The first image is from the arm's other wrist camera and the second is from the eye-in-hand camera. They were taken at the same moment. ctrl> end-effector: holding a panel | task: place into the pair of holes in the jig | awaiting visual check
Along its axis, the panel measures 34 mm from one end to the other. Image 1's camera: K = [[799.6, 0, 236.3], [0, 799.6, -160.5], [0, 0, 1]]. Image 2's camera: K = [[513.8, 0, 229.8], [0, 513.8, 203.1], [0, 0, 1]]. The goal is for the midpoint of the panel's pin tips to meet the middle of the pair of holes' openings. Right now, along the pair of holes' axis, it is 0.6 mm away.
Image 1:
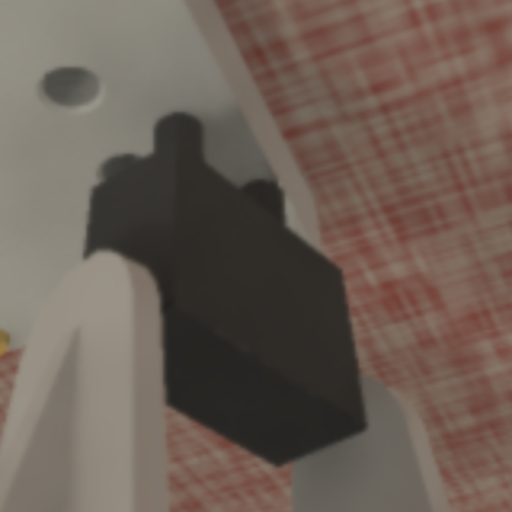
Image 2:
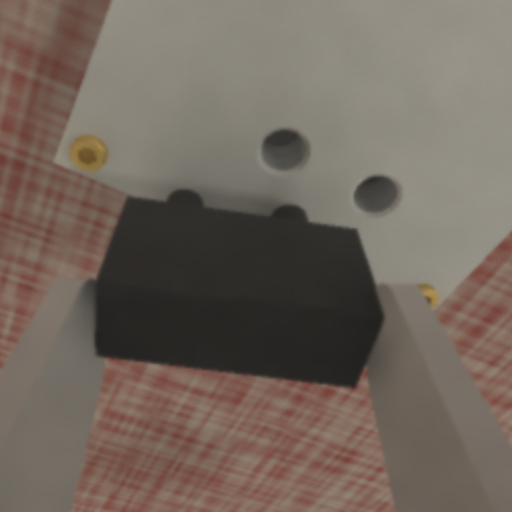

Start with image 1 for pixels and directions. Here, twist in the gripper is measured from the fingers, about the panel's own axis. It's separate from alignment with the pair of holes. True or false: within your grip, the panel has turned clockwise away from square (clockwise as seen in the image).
True
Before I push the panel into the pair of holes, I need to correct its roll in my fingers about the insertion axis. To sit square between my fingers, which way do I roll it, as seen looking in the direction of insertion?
Counterclockwise
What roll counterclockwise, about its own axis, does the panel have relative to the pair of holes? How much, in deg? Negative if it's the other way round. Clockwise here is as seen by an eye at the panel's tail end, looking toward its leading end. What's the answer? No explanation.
18
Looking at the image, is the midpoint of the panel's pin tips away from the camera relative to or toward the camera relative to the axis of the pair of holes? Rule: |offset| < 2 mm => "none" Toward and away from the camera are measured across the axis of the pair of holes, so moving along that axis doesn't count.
away
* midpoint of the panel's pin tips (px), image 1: (220, 160)
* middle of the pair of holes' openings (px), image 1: (100, 134)
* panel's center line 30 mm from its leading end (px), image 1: (229, 360)
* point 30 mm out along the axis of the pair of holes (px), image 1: (77, 335)
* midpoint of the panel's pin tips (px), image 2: (237, 211)
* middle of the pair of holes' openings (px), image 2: (331, 175)
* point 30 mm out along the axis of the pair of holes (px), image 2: (362, 275)
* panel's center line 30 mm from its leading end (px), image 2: (235, 318)
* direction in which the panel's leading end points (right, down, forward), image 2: [0.02, -0.52, 0.85]
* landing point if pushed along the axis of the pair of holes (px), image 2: (237, 209)
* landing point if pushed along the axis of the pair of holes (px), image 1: (220, 156)
